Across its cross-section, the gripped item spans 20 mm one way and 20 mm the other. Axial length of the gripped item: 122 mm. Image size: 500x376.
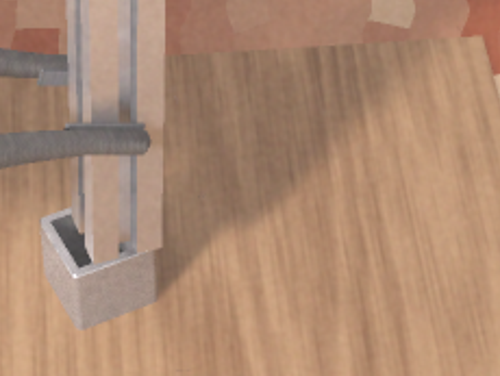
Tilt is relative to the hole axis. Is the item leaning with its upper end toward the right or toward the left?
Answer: Its upper end is leaning toward the right.

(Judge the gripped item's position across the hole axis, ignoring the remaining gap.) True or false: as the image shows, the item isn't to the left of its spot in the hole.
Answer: True

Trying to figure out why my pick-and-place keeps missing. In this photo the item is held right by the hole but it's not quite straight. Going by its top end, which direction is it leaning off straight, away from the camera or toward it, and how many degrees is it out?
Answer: Away from the camera, 2°

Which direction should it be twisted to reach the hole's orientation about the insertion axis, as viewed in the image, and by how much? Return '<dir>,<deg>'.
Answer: counterclockwise,6

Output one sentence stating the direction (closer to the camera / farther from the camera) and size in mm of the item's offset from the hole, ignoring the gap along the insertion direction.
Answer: The item is 9.3 mm closer to the camera.

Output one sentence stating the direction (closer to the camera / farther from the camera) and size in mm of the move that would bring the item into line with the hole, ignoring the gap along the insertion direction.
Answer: Move it 9.3 mm farther from the camera.
